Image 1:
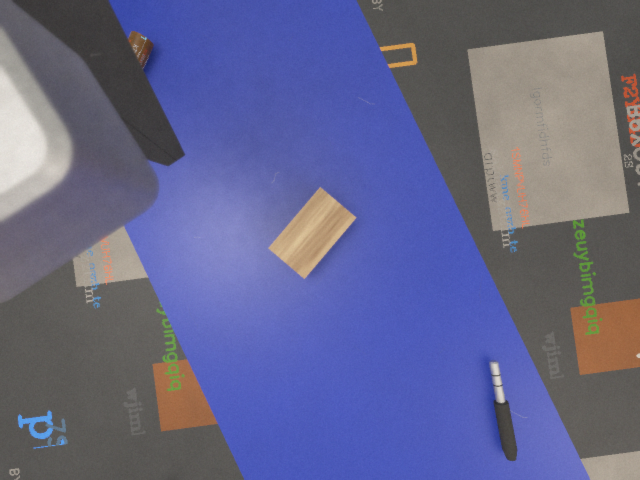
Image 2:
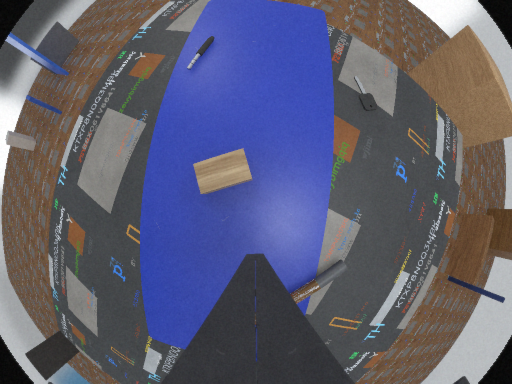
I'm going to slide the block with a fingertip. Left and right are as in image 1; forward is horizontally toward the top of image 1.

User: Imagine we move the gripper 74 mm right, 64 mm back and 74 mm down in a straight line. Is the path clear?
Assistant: Yes.
